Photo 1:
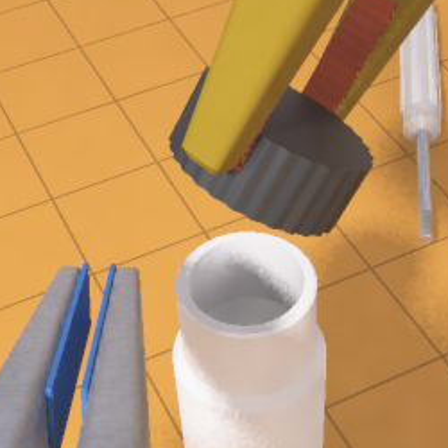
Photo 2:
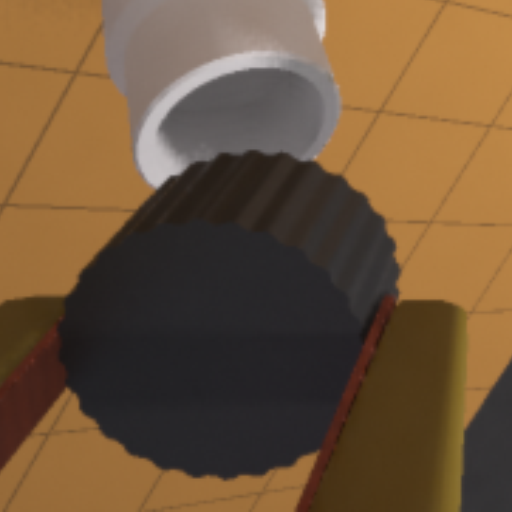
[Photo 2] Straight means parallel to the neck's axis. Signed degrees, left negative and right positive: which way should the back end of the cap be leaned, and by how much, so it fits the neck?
+29°
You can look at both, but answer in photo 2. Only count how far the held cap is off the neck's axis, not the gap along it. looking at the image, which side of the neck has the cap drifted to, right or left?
left
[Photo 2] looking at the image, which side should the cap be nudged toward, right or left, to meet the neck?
right
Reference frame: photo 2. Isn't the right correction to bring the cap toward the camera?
No
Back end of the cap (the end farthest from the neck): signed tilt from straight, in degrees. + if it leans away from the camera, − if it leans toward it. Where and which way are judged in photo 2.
-19°
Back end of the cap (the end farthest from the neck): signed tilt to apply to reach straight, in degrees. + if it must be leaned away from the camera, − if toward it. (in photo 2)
19°
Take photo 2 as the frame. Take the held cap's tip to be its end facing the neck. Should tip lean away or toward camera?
toward
